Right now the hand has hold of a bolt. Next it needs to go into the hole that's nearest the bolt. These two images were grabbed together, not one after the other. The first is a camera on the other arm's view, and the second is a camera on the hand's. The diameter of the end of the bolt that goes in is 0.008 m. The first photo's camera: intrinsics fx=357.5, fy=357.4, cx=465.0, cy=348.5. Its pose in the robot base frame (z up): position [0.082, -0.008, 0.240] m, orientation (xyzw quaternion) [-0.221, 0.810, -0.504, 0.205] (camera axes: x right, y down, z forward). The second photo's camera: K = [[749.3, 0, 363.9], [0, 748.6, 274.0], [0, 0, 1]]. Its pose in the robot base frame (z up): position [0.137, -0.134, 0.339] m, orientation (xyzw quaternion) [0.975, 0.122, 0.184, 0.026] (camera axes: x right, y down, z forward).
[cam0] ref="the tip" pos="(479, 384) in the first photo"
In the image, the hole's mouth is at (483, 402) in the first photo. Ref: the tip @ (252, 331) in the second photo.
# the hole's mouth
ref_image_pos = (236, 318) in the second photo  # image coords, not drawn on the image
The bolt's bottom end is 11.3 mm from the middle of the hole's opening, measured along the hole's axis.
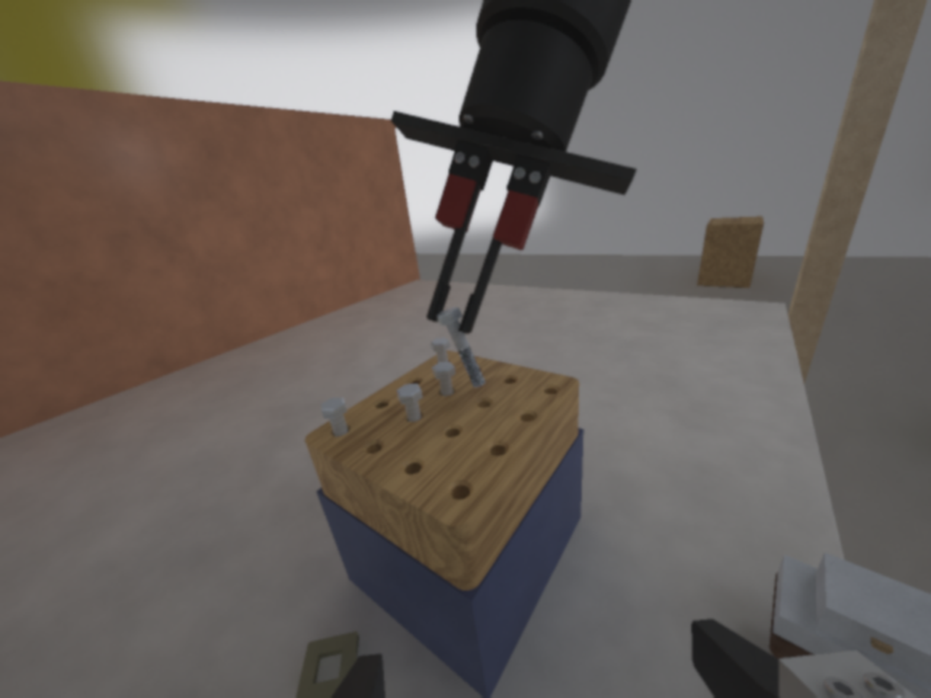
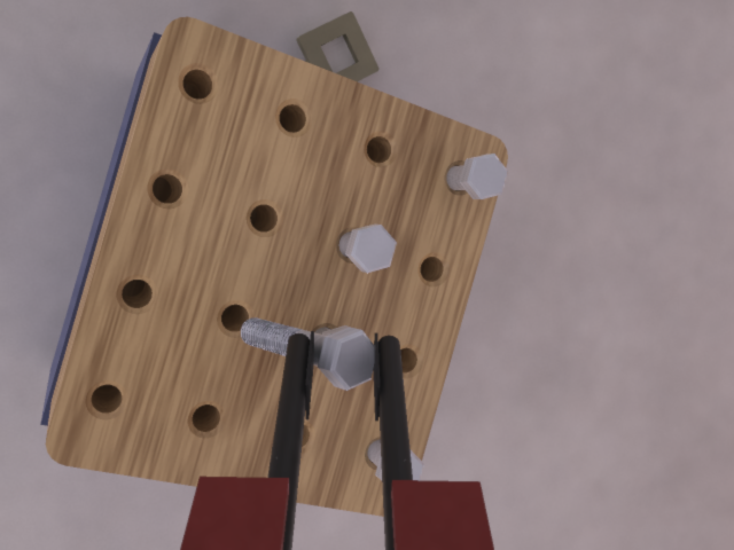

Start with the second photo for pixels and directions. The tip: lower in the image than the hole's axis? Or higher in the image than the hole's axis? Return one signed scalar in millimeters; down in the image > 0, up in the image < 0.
1.9
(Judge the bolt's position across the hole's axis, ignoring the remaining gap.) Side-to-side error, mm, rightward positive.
2.3 mm
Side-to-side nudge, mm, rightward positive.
-2.3 mm
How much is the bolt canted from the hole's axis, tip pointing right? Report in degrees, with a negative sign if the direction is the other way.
-18
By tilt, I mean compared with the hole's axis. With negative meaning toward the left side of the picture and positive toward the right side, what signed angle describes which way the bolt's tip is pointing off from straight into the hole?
-18°
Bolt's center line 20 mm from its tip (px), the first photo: (466, 354)
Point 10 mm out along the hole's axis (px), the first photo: (482, 388)
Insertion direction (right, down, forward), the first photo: [0.11, 0.91, 0.41]
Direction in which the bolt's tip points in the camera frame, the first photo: [0.39, 0.88, 0.28]
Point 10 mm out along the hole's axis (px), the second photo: (242, 324)
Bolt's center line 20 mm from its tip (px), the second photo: (291, 342)
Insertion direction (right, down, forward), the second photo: [-0.35, -0.10, 0.93]
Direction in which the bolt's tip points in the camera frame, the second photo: [-0.62, -0.08, 0.78]
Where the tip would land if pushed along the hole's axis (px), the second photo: (244, 324)
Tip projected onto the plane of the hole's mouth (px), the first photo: (481, 400)
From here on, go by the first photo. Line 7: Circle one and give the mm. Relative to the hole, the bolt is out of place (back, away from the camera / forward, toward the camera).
Back, away from the camera, 2.6 mm
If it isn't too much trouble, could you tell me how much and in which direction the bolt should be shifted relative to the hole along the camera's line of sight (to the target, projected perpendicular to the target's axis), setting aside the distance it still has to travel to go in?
2.6 mm toward the camera
